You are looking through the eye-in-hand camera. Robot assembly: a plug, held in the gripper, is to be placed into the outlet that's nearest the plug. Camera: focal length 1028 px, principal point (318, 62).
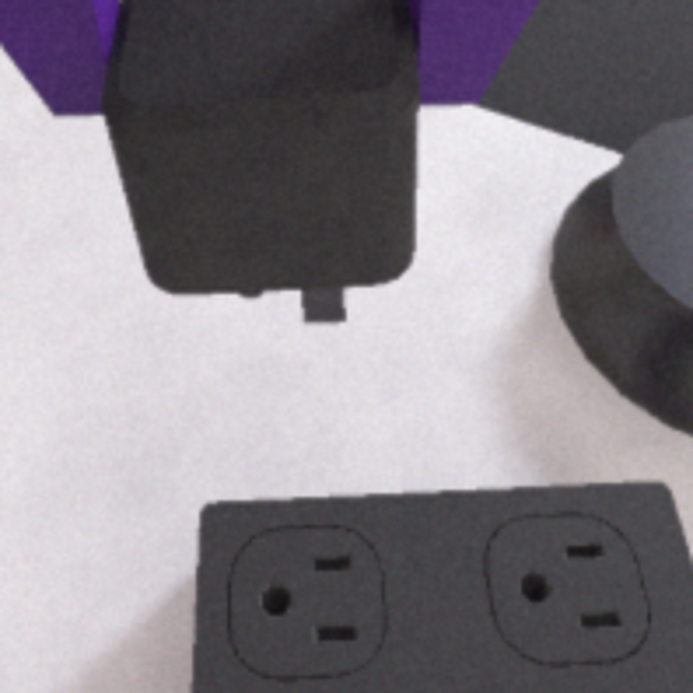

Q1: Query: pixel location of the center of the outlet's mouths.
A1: (306, 598)

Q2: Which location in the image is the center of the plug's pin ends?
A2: (290, 286)

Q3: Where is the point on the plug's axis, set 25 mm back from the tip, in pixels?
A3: (277, 177)

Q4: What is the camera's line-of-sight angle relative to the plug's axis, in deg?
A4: 36

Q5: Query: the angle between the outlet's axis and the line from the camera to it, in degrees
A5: 21

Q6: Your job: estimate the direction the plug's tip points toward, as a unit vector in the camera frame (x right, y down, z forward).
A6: [0.05, 0.74, 0.67]

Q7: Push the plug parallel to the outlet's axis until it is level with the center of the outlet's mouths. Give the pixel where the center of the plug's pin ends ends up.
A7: (302, 515)

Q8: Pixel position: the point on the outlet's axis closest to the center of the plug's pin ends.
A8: (294, 380)

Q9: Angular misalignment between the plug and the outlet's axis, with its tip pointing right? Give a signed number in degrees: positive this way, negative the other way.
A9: +2

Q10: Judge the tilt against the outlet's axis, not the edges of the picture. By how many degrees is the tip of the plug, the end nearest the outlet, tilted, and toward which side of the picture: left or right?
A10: 2° to the right

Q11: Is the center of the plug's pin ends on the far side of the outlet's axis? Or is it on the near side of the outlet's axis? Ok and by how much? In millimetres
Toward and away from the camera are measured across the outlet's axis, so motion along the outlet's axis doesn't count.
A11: 15.9 mm to the far side

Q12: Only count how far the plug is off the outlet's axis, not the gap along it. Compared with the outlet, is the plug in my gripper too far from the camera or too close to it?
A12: It's too far from the camera.

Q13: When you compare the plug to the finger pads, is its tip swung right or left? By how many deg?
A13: 2 degrees right
